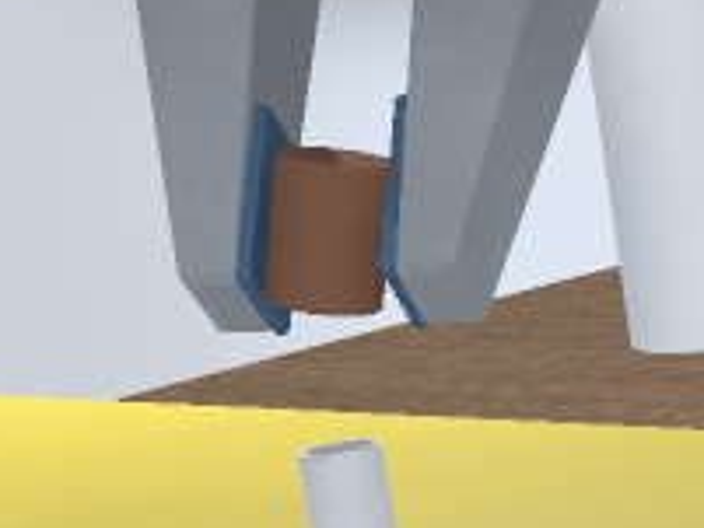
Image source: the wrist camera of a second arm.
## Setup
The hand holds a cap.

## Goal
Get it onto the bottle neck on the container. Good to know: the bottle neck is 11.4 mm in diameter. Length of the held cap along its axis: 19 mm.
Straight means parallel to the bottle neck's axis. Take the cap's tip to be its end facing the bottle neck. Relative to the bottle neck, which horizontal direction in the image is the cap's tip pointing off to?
Left
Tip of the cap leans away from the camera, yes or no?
Yes
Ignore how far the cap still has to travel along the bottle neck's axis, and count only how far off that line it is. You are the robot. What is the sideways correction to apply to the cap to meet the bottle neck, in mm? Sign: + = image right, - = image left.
-1 mm
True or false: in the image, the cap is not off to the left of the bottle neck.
True
